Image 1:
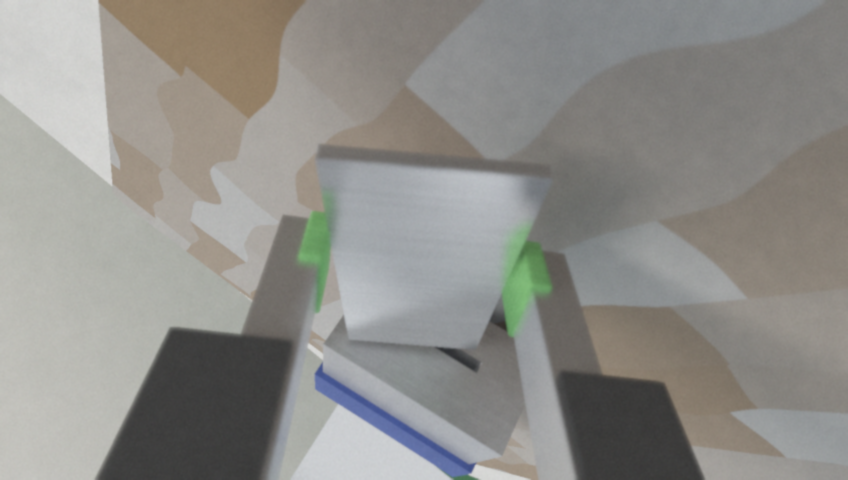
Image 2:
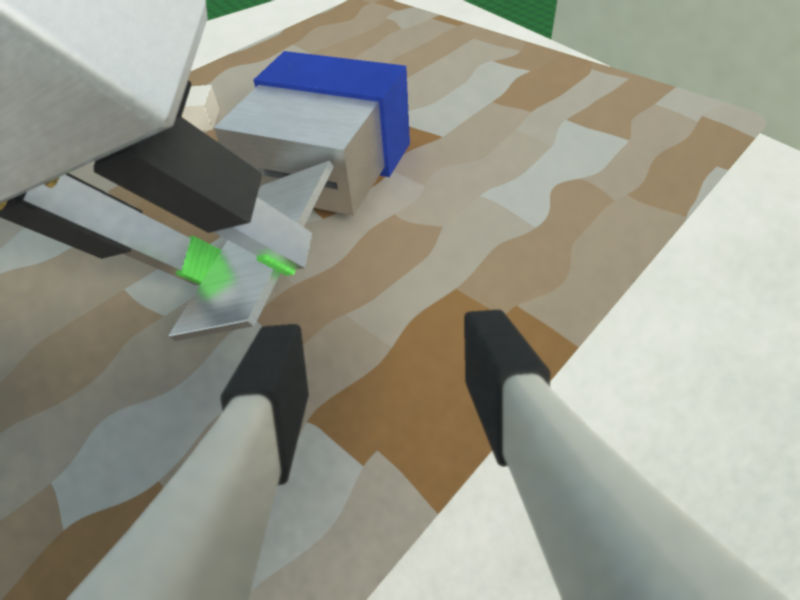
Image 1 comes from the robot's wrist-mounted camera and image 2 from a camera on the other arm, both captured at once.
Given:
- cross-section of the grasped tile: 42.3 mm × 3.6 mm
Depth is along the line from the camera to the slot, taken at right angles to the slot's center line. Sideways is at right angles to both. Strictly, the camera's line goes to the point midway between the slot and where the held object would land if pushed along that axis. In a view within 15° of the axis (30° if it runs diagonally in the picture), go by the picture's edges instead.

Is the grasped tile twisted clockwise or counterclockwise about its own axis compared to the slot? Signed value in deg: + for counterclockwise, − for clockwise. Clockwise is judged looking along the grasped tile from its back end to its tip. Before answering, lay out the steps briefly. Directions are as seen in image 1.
Across its tip, its midline runs from (349, 334) to (475, 344)
Matched to the slot, that would run from (359, 309) to (469, 371)
So it's rolled about 26° counterclockwise
So: 26

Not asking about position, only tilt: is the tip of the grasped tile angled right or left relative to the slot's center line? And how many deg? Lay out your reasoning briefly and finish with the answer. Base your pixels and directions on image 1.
Tip at (412, 339)
50 mm back along its center line: (421, 271)
If it were straight, that would be at (443, 285)
The difference has a component of 26.1 px left
At about 4.0 px/mm, that's 26.1 / 4.0 = 6.5 mm
Its back end leans asin(6.5 / 50) = 7° that way, so its tip points right
So: 7° right

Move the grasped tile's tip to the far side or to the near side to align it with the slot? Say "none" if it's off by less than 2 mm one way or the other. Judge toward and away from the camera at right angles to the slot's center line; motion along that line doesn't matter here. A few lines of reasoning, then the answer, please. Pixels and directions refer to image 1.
Image 1: tip at (412, 339), slot at (425, 334)
Image 2: tip at (296, 176), slot at (297, 178)
Let g be the gap along the axis, d the offset away from image 1's camera, and s the offset to the right in image 1
s ≈ -2.9 mm
In image 1 it looks -3.7 mm out along the axis: 0.33 g + 0.94 d + 0.02 s = -3.7
In image 2 it looks -0.6 mm out along the axis: 0.75 g + 0.51 d + 0.42 s = -0.6
Solving: g = 4.5 mm, d = -5.5 mm
So: far side
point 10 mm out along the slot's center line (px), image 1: (431, 326)
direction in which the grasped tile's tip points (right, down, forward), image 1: [-0.06, 0.51, 0.86]
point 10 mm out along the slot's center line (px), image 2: (288, 190)
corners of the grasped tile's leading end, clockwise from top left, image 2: (261, 185), (329, 160), (333, 166), (266, 190)
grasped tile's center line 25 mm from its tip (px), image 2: (277, 210)
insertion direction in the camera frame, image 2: [0.34, -0.73, 0.60]
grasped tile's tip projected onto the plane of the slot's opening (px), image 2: (301, 170)
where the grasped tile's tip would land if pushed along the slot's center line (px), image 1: (410, 343)
